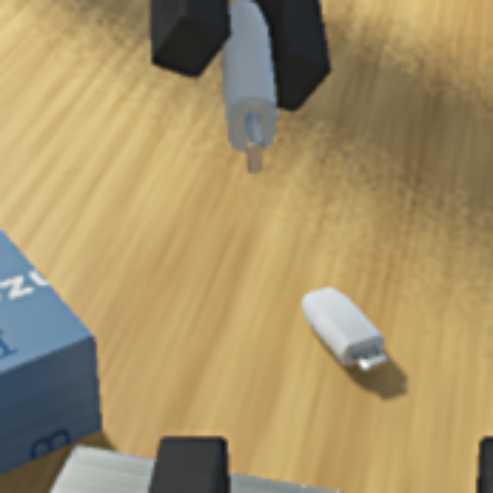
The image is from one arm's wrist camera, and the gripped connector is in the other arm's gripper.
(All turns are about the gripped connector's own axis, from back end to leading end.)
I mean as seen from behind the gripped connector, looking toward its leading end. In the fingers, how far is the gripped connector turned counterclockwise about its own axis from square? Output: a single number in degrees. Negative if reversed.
-27.5
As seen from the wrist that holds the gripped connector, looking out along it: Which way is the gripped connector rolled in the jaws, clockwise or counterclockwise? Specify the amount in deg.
Clockwise, 27.5°
